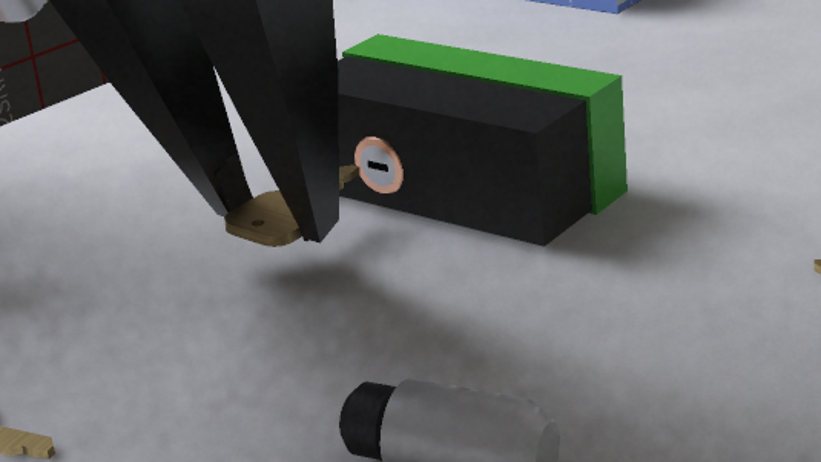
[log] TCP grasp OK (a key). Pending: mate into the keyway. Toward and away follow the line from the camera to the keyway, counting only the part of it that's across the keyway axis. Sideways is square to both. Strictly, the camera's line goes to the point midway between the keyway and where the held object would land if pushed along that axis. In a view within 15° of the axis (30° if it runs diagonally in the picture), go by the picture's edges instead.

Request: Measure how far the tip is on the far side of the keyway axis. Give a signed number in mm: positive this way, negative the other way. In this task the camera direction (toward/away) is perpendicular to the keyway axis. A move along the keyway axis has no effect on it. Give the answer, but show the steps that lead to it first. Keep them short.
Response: Tip at x=356, y=169, keyway at x=377, y=166
Gap along the axis ≈ 7.3 mm
Pushed straight in, it lands at x=370, y=160
Its miss has a component of 3.2 px further from the camera
Scale that way ≈ 2.11 px/mm
Offset = 3.2 / 2.11 = 1.5 mm
Answer: 1.5
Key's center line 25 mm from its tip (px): x=305, y=199
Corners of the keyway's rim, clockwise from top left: x=367, y=160, x=387, y=164, x=388, y=172, x=368, y=167
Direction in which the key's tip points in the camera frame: [0.56, -0.36, 0.75]
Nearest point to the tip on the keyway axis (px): x=363, y=174
